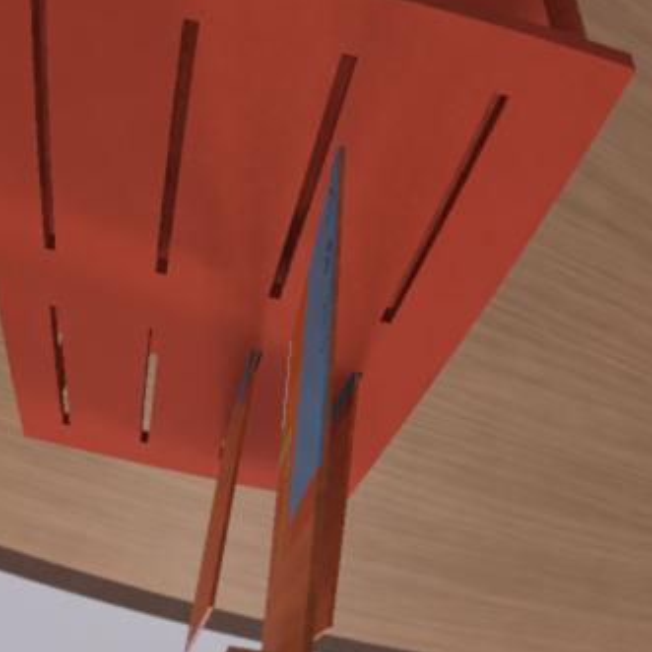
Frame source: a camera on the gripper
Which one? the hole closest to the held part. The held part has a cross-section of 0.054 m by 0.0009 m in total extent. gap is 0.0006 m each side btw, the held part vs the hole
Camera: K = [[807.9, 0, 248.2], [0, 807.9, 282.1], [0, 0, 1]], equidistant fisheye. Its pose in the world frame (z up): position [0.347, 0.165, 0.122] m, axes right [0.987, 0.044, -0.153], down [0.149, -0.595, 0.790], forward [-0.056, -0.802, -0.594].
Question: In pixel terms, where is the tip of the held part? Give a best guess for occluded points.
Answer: (312,264)
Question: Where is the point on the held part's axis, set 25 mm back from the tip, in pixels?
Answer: (299,432)
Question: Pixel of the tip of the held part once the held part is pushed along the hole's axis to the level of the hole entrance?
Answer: (321,199)
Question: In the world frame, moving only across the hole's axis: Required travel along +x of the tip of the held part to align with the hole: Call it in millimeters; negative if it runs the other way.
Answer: -2.3
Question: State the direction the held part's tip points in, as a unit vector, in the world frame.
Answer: [-0.06, 0.13, -0.99]
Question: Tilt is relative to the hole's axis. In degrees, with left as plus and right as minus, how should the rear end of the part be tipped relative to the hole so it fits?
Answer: +3°
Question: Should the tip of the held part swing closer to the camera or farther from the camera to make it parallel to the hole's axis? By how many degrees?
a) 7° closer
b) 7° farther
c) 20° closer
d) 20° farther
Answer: b
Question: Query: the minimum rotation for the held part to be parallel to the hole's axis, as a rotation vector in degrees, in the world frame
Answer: [-7, -3, 0]
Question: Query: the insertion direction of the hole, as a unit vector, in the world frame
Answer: [0.00, 0.00, -1.00]
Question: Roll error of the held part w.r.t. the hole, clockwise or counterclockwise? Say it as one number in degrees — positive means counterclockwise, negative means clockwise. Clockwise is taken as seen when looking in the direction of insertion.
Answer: 5
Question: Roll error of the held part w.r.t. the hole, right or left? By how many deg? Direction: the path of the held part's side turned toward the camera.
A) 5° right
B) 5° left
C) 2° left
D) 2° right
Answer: B
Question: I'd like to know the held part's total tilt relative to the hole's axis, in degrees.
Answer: 8
